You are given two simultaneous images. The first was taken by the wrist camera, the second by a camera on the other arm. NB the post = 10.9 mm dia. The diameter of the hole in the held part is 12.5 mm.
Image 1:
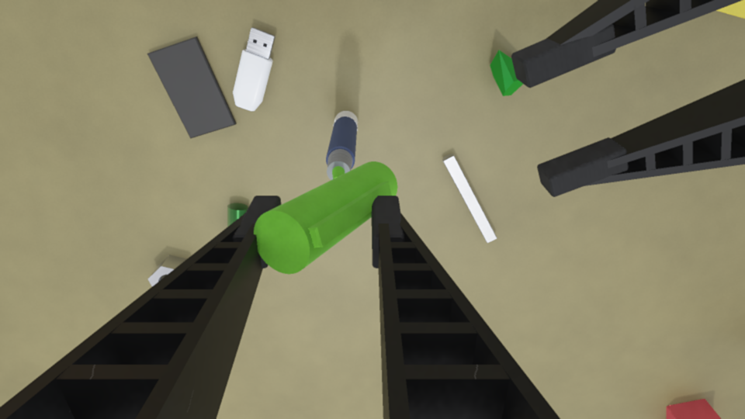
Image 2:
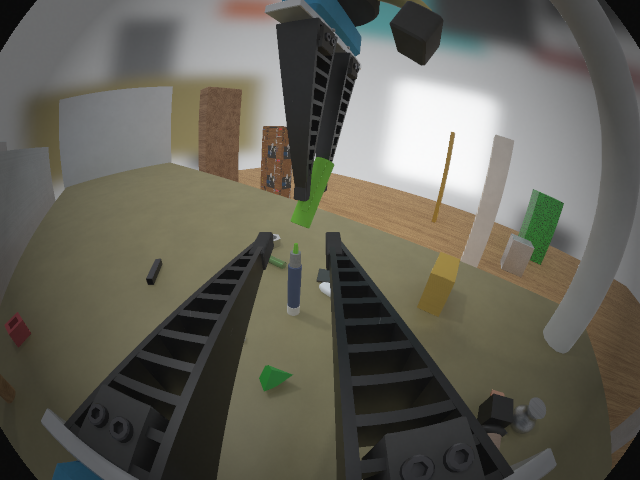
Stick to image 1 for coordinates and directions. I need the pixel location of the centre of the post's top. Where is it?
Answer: (337, 180)
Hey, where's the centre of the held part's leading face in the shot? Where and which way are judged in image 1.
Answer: (376, 184)
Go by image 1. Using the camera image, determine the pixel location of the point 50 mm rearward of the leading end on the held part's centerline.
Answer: (288, 238)
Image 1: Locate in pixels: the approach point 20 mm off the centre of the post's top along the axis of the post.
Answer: (333, 203)
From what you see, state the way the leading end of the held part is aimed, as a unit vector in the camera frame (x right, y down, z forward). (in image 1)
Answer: [0.43, -0.31, 0.85]
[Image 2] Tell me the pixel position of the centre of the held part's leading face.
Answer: (299, 224)
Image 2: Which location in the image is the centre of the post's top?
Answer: (296, 243)
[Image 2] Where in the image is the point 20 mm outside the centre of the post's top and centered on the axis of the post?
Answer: (297, 222)
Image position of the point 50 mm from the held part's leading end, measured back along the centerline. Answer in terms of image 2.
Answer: (323, 165)
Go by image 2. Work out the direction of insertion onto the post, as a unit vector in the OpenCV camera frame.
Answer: [-0.10, 0.89, 0.44]
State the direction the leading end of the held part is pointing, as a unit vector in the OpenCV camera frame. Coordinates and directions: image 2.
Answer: [-0.36, 0.93, 0.06]
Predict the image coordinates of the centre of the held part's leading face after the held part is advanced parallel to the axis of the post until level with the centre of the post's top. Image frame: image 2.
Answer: (298, 253)
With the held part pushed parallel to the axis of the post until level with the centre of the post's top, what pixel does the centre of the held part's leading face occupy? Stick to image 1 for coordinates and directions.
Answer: (374, 157)
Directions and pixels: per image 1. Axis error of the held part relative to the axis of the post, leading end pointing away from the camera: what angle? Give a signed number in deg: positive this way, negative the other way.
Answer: 6
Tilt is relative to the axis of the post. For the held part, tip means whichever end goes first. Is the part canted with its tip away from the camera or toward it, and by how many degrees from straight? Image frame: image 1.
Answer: Tip away from the camera, 6°
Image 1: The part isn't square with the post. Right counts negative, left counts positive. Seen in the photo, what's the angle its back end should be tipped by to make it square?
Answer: -26°
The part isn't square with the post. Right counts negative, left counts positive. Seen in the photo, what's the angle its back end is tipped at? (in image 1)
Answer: 26°
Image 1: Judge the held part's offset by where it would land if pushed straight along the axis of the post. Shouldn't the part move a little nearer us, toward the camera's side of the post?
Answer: No
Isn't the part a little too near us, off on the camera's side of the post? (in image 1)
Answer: Yes
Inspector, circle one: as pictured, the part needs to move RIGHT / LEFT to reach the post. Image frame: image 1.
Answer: Left
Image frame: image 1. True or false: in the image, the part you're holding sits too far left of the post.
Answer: False
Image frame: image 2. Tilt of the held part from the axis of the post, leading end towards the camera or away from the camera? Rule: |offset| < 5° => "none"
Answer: Towards
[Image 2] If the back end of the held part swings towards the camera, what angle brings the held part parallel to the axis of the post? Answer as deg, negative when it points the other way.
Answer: 20
